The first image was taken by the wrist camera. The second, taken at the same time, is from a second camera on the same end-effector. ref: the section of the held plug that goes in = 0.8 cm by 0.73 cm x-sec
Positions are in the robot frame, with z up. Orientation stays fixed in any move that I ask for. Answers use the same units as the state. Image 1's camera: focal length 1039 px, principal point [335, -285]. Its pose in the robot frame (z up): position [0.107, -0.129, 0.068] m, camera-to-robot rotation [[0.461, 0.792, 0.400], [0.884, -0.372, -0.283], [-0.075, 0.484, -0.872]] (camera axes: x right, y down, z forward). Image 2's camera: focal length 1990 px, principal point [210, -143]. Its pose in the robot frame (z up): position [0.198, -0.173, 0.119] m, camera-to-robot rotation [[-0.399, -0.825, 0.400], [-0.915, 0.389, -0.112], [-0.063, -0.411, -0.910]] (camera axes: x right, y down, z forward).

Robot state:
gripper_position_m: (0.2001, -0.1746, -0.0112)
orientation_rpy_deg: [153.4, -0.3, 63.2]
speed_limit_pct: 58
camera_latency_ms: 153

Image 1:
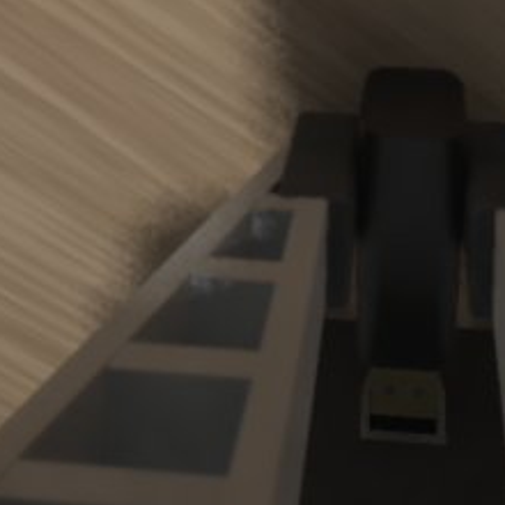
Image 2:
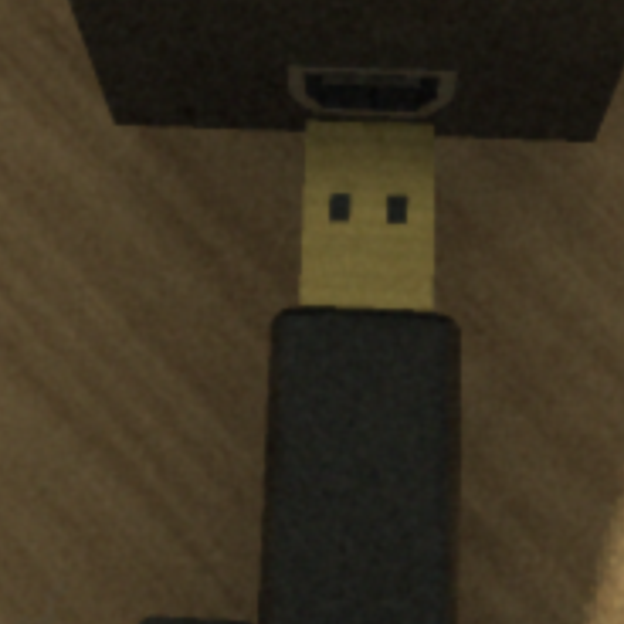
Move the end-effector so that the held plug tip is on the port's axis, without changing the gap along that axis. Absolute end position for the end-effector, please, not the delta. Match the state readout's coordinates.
(0.2001, -0.1746, -0.0112)
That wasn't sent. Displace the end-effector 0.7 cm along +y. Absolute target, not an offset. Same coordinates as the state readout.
(0.2001, -0.1676, -0.0112)
